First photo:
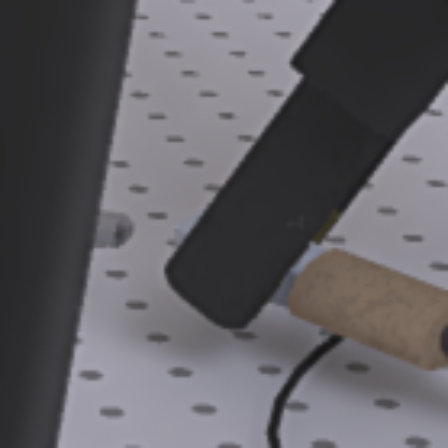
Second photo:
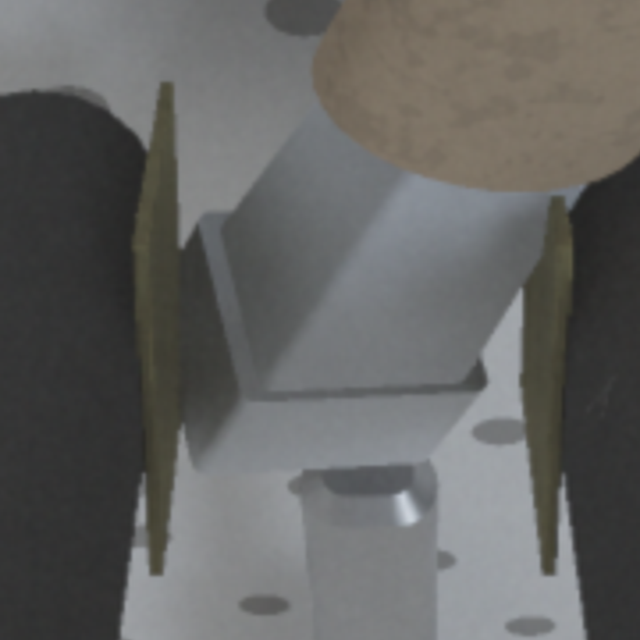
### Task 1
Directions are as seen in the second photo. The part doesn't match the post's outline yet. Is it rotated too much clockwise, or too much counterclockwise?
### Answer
It's rotated too much counterclockwise.

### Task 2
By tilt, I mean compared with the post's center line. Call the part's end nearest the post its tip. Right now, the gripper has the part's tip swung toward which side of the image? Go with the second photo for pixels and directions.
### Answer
Left

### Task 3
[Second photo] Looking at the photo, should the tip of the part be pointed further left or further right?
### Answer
It should be pointed further right.

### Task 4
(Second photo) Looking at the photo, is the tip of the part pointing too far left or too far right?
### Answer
It's pointing too far left.

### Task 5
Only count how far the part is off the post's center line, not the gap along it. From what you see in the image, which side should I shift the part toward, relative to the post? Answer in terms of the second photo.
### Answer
The right

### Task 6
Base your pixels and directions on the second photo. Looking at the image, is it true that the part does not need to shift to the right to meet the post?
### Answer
No

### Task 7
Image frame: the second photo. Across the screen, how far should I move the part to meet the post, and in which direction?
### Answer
4.4 mm to the right

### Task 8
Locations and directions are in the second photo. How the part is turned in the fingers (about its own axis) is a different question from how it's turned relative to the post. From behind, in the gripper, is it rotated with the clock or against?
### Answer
against
